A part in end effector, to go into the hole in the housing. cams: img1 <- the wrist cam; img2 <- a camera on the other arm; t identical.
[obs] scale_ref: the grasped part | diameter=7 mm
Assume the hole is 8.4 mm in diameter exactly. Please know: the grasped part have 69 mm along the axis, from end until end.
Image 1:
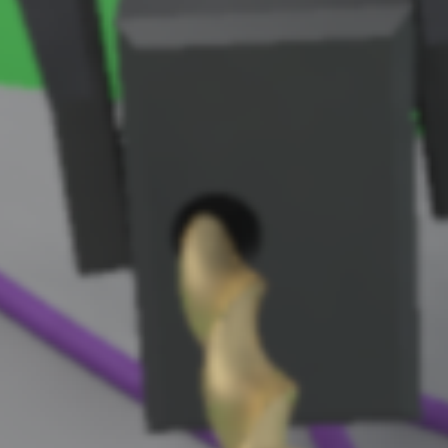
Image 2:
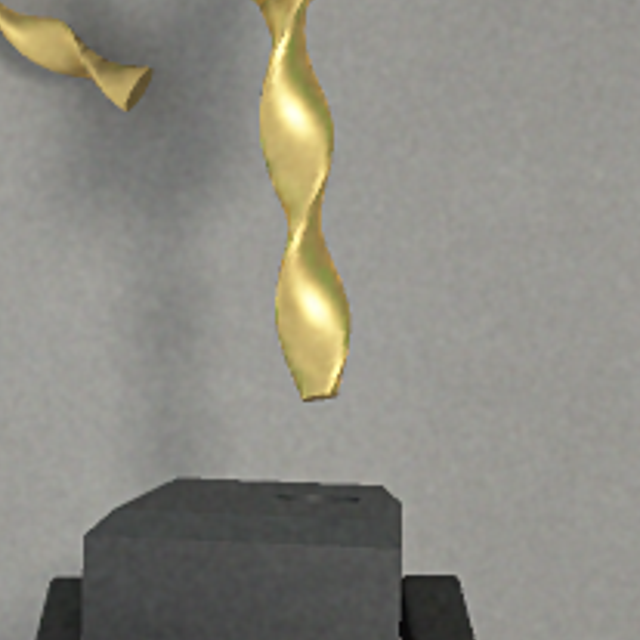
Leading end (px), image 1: (213, 250)
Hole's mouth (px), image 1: (216, 235)
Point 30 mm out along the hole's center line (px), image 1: (211, 372)
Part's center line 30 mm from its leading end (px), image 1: (260, 428)
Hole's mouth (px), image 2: (318, 498)
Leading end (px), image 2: (319, 397)
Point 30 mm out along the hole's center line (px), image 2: (328, 178)
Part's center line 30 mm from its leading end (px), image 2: (292, 79)
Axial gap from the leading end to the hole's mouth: 0.96 cm
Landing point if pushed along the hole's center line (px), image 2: (316, 500)
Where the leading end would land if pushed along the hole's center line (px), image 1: (215, 212)

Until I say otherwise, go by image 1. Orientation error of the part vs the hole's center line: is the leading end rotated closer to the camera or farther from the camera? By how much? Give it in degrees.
Closer, 5°

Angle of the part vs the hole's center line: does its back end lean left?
No

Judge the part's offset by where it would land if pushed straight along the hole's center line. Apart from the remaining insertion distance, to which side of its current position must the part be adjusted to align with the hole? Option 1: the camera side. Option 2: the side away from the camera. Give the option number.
2

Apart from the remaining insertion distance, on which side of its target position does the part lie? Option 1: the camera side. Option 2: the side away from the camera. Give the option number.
1

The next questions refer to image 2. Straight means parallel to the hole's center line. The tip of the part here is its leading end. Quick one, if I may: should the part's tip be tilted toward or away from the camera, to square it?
Away
